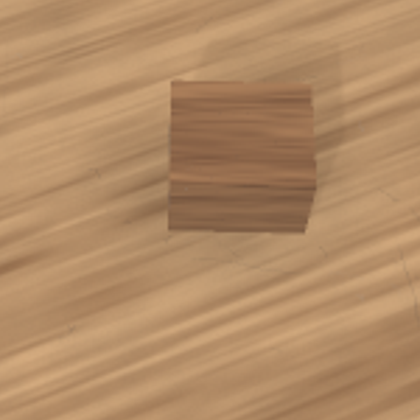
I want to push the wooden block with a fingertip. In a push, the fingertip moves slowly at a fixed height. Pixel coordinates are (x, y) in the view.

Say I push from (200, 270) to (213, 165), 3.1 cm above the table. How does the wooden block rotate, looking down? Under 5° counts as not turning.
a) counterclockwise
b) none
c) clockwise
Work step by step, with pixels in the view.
In the view, it goes mostly up.
The center of mass is at (238, 157). Projected to the push's height, it's at (240, 144).
The push's line passes left of the center of mass.
Pushing up, left of the center of mass, turns it clockwise.
Answer: c
